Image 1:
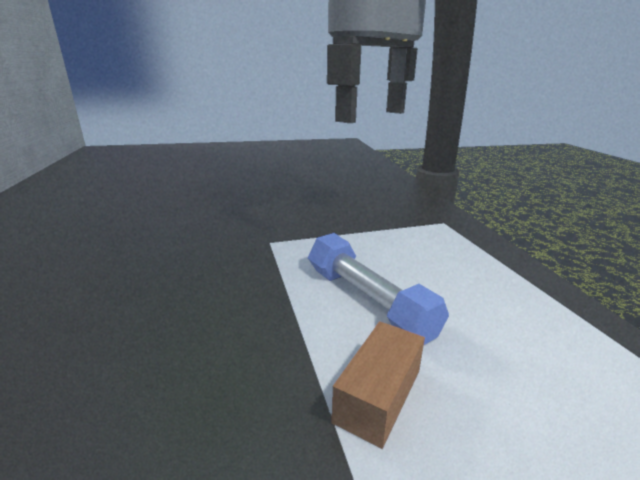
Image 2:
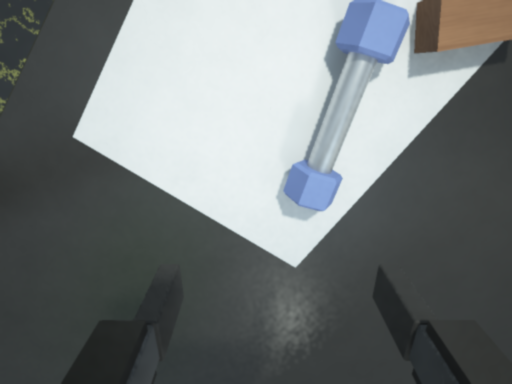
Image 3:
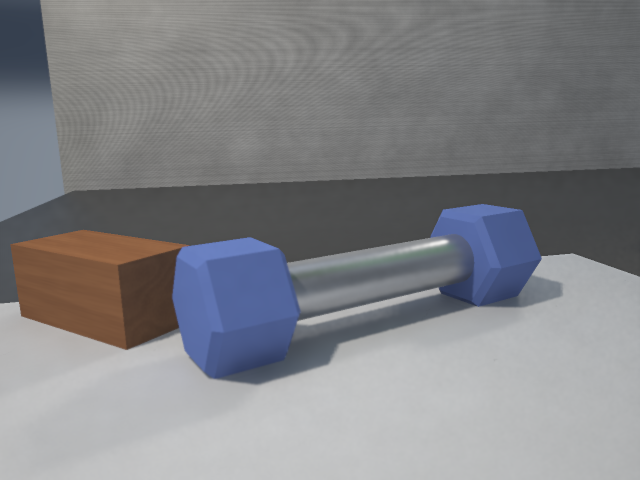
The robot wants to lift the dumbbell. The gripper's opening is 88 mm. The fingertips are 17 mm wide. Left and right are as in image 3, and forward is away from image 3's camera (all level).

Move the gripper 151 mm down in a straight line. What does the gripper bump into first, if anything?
The dumbbell
